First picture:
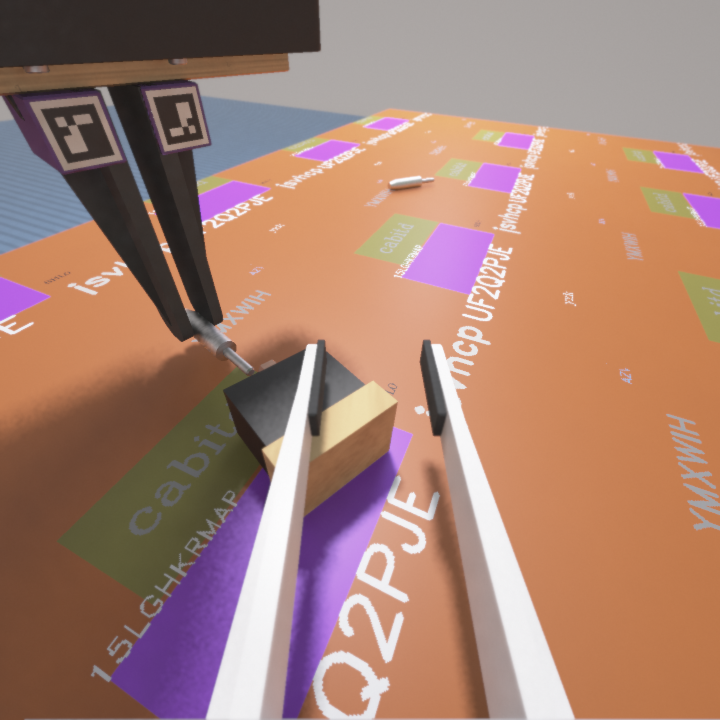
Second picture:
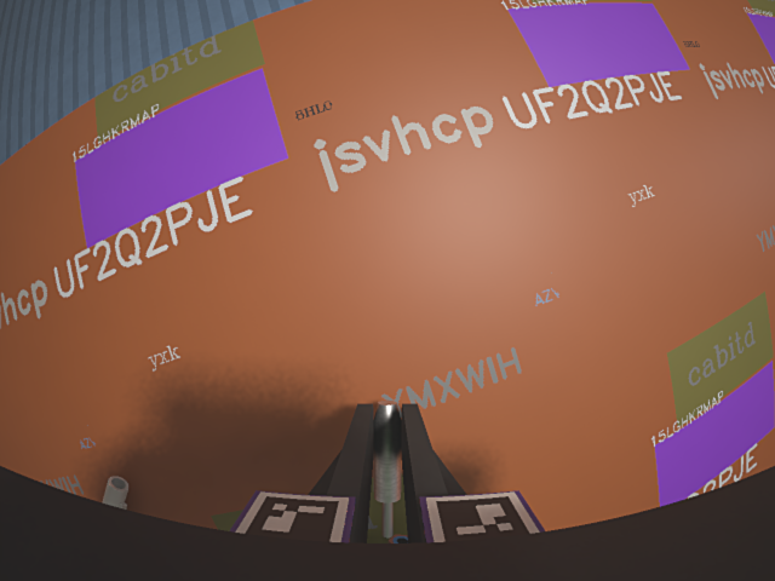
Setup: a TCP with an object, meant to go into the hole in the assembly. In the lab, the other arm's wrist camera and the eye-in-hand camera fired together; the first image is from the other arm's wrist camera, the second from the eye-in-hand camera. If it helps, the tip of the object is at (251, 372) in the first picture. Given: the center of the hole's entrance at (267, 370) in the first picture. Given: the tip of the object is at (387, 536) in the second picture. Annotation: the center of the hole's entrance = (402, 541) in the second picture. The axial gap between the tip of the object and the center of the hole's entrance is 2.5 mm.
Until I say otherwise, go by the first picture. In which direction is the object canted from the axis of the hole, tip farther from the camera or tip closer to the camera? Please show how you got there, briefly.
Tip at (251, 372)
30 mm back along its center line: (211, 337)
If it were straight, that would be at (218, 335)
The difference has a component of 2.4 px closer to the camera
At about 1.84 px/mm, that's 2.4 / 1.84 = 1.3 mm
Its tail end leans asin(1.3 / 30) = 2° that way, so its tip points farther from the camera
Answer: farther
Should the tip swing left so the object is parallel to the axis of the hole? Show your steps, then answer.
Tip at (251, 372)
30 mm back along its center line: (211, 337)
If it were straight, that would be at (218, 335)
The difference has a component of 6.7 px left
At about 2.34 px/mm, that's 6.7 / 2.34 = 2.9 mm
Its tail end leans asin(2.9 / 30) = 6° that way, so its tip points right
Answer: yes
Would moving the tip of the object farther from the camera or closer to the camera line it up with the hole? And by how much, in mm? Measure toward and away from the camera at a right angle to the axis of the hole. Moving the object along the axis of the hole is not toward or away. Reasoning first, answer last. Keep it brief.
The first picture: tip at (251, 372), hole at (267, 370)
The second picture: tip at (387, 536), hole at (402, 541)
Let g be the gap along the axis, d the offset away from the first picture's camera, and s the offset to the right in the first picture
s ≈ -5.3 mm
In the first picture it looks 3.7 mm out along the axis: 0.75 g - 0.67 d - 0.02 s = 3.7
In the second picture it looks 1.2 mm out along the axis: 0.82 g + 0.55 d - 0.12 s = 1.2
Solving: g = 2.4 mm, d = -2.6 mm
Answer: 2.6 mm farther
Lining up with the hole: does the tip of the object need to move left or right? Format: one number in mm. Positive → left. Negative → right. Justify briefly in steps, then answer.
Tip at (251, 372), hole at (267, 370)
Gap along the axis ≈ 2.5 mm
Pushed straight in, it lands at (254, 376)
Its miss has a component of 13.7 px left
Scale that way ≈ 2.57 px/mm
Offset = 13.7 / 2.57 = 5.3 mm
Answer: -5.3
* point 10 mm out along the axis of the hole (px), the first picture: (255, 357)
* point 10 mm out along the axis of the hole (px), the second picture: (405, 520)
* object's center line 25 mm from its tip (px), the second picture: (387, 479)
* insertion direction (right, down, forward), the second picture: [-0.10, 0.99, -0.01]
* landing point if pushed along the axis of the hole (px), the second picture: (386, 541)
